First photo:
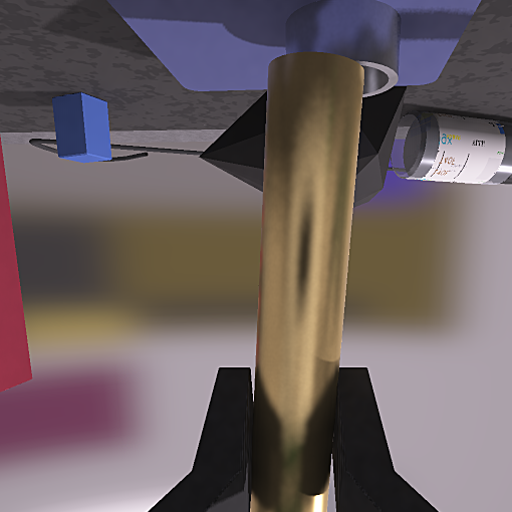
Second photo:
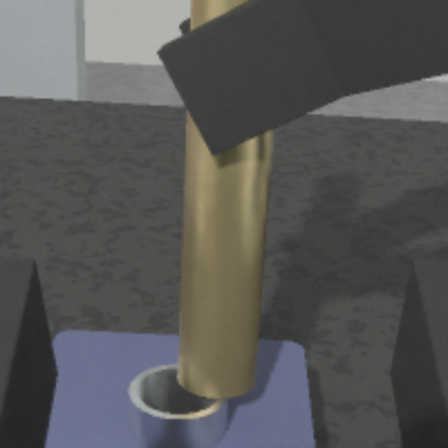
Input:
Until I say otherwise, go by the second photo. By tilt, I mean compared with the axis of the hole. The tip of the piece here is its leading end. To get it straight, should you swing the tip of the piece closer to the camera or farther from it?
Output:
farther

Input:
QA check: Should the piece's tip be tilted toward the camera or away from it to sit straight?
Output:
The tip should be tilted 3° away from the camera.

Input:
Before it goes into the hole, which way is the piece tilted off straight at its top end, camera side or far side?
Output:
Far side

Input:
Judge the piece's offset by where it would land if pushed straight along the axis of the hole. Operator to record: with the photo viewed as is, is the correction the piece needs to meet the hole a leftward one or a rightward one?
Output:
Leftward

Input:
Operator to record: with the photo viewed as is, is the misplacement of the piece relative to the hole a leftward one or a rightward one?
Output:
Rightward

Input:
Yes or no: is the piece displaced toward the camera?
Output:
No

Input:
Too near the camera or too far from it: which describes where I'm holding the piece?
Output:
Too far from it.

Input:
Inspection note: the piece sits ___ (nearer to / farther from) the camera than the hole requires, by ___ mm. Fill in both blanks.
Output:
Farther from, 4.7 mm
